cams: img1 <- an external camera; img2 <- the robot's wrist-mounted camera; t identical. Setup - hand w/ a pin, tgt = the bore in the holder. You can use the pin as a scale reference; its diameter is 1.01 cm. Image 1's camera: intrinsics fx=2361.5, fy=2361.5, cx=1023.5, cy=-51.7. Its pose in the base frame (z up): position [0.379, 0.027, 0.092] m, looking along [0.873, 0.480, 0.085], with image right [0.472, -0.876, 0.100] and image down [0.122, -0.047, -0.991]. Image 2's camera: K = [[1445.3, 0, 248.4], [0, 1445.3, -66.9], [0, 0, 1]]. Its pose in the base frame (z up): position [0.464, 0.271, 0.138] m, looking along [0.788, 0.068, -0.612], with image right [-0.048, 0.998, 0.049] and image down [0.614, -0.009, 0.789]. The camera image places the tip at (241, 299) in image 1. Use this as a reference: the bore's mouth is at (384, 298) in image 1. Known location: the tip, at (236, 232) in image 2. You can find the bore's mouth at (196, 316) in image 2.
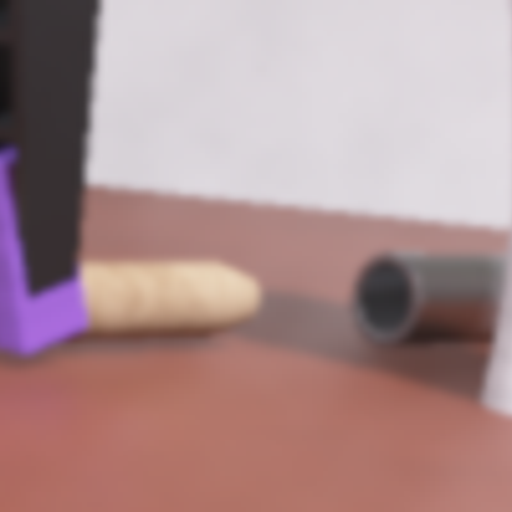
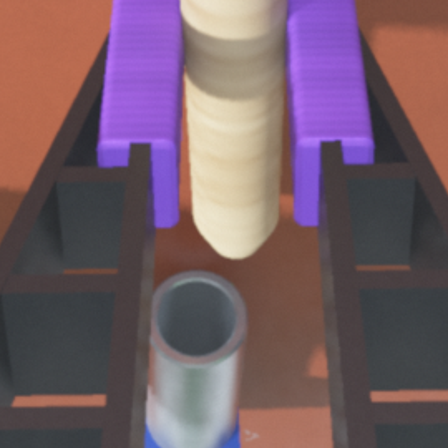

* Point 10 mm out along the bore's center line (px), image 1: (335, 299)
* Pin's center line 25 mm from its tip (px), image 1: (102, 301)
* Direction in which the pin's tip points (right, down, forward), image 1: [0.43, 0.12, 0.89]
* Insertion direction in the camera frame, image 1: [0.47, 0.12, 0.87]
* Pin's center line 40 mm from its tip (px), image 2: (234, 50)
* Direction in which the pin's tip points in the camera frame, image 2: [0.00, 0.61, 0.79]
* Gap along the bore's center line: 24 mm
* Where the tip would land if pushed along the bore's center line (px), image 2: (229, 313)
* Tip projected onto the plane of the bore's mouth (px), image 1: (361, 297)

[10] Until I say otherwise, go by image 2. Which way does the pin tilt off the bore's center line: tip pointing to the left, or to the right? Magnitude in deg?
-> Right, 3°

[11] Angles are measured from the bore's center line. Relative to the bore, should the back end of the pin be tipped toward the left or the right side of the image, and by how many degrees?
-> Toward the right side, 3 degrees

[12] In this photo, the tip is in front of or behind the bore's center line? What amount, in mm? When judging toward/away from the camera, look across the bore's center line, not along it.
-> Behind, 1 mm
